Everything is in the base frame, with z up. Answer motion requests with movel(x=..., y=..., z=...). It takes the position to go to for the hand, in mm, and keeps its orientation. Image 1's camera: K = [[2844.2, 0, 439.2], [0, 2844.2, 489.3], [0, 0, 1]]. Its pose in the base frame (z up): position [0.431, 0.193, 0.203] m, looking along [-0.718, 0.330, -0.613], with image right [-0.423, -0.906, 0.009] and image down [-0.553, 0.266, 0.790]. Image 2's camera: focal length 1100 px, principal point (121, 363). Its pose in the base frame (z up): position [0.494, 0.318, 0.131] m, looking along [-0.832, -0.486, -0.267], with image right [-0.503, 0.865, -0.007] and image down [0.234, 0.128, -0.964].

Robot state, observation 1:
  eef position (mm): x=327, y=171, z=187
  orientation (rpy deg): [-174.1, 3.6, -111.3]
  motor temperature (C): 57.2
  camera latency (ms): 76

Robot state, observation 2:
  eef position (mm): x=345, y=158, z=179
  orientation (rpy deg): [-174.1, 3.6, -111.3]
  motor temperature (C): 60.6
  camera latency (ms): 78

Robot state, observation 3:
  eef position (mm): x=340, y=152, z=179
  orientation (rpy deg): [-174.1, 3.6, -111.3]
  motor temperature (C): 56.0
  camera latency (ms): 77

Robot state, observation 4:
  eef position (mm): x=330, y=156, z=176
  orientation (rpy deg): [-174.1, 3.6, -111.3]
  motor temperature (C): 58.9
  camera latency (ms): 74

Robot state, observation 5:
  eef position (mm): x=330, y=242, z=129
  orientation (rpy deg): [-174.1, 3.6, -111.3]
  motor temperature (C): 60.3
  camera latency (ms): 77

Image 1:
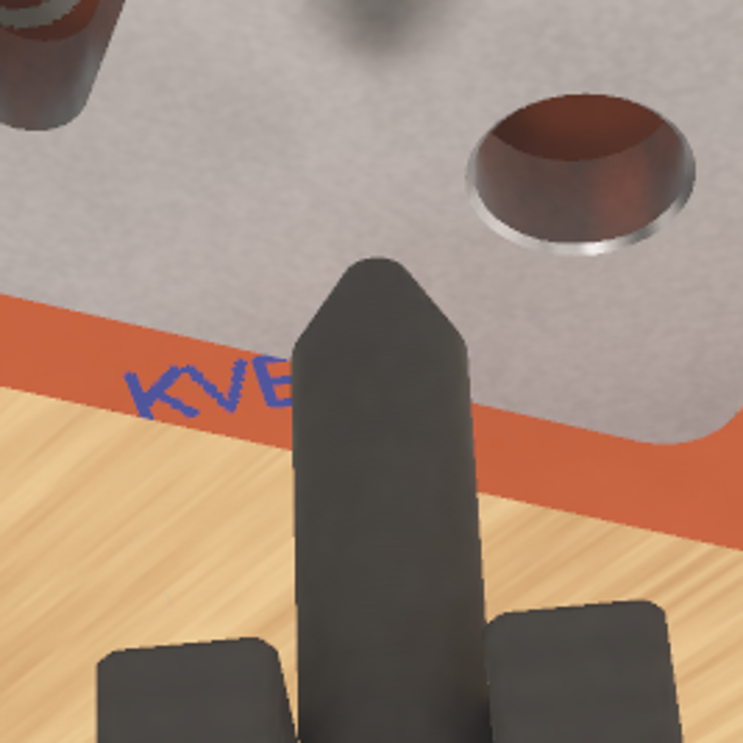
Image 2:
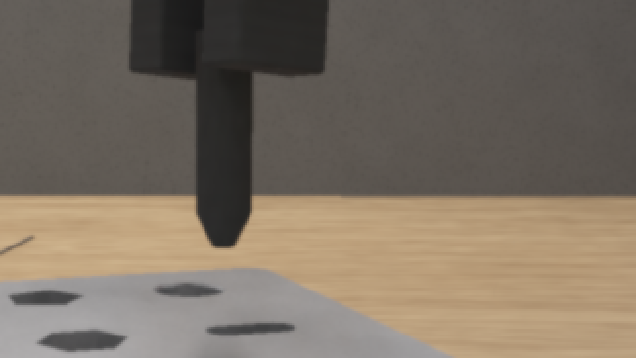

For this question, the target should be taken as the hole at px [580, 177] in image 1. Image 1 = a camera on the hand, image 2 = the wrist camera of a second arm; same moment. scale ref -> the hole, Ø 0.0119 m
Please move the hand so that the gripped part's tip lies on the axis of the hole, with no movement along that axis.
movel(x=324, y=233, z=129)
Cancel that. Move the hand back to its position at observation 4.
movel(x=330, y=156, z=176)
